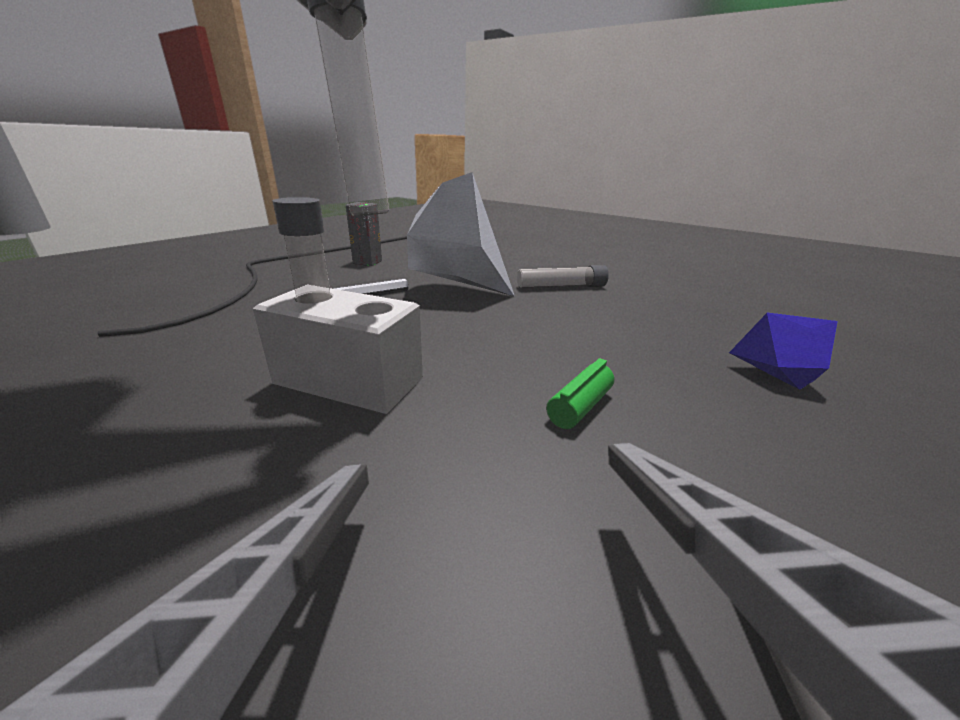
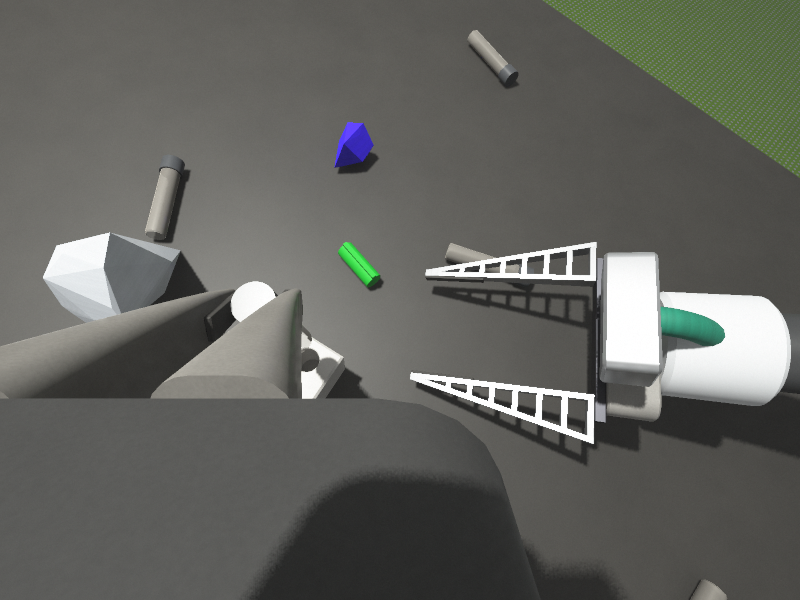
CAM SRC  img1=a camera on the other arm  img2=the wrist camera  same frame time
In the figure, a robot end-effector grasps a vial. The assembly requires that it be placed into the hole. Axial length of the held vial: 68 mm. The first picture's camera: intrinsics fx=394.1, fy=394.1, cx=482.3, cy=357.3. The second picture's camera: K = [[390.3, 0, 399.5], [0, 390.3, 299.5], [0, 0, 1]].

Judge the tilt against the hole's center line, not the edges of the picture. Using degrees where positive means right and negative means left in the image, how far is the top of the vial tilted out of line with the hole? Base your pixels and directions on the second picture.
-6°
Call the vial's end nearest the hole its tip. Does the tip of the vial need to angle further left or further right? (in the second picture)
Further left
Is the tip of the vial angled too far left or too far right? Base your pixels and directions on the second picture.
Too far right
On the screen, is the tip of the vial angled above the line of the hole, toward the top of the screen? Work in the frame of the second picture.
Yes
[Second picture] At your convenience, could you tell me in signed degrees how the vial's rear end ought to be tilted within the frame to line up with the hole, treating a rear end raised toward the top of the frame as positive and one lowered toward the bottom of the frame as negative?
+4°
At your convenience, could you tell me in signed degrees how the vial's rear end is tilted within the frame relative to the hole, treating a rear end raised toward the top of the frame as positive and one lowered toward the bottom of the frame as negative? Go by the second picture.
-4°
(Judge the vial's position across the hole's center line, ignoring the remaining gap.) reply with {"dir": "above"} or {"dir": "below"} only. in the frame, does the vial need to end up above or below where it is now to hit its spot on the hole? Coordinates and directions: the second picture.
{"dir": "below"}
